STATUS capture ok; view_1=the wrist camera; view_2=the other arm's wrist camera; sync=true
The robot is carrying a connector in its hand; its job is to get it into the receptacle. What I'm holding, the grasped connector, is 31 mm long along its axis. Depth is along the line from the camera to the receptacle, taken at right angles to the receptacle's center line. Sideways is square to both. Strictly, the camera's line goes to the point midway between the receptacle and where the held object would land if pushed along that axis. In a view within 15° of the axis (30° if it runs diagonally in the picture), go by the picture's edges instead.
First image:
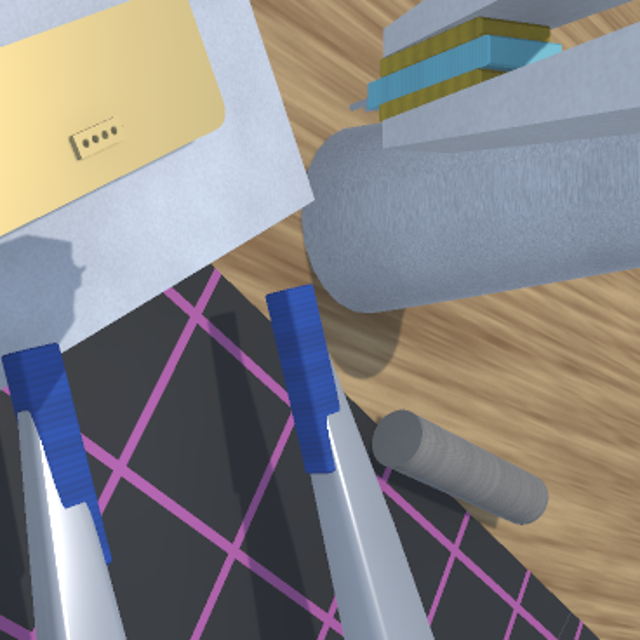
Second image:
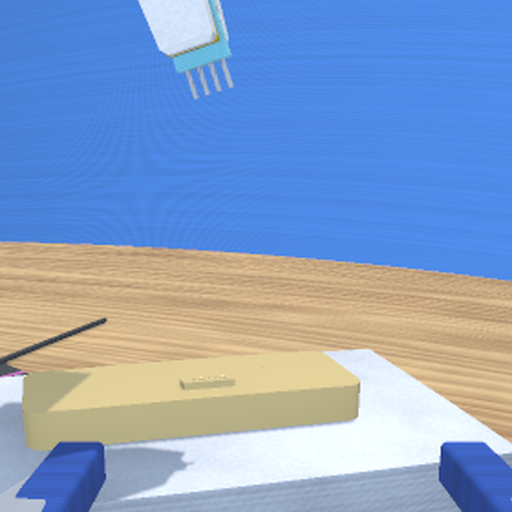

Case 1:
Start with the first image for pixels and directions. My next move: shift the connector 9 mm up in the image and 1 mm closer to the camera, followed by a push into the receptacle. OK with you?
No. Swing the connector's rear end 4° down in the image and 17° farther from the camera, pivoting on its leading end. Roll it 26° counterclockwise, as seen from its rear end. Then make that move, and push it straight in.
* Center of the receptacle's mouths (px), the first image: (100, 136)
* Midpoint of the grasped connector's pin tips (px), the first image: (374, 109)
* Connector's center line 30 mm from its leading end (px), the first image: (518, 56)
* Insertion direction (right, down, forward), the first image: [-0.62, -0.02, 0.78]
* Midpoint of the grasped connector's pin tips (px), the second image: (213, 93)
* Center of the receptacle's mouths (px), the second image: (207, 378)
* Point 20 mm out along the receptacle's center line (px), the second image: (206, 293)
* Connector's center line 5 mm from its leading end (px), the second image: (206, 70)
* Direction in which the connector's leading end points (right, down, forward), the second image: [0.29, 0.89, 0.35]
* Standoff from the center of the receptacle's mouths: 64 mm
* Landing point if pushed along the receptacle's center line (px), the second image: (215, 389)
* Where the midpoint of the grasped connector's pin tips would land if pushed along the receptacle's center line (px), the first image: (116, 178)

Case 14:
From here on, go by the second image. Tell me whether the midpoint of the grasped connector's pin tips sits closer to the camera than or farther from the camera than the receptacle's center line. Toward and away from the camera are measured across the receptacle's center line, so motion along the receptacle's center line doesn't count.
Closer
